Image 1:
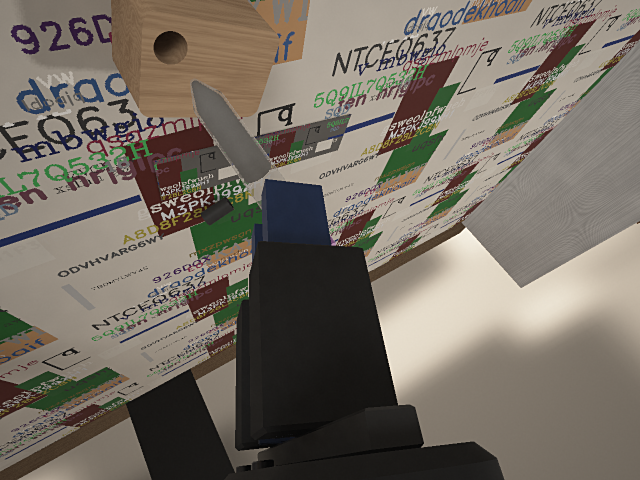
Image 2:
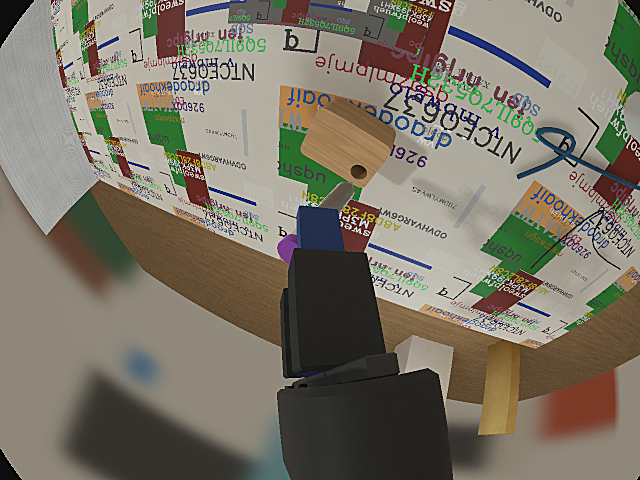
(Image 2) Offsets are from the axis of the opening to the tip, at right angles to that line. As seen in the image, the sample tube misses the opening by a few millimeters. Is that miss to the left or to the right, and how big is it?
To the left, 1.3 mm
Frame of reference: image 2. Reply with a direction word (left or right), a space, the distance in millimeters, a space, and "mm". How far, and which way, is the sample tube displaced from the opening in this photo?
left 1.3 mm
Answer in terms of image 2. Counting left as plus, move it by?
-1.3 mm
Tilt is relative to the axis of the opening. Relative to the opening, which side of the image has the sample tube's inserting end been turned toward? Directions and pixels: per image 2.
Right
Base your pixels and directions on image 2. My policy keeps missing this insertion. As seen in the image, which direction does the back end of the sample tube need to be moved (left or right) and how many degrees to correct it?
Right, 7 degrees
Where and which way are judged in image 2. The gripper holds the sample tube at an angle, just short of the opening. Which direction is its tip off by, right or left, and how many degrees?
Right, 7 degrees
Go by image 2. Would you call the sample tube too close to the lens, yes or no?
Yes
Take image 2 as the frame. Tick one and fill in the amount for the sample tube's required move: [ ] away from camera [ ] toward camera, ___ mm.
Away from camera, 1.4 mm
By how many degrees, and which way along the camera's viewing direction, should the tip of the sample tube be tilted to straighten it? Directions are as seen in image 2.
7° toward the camera
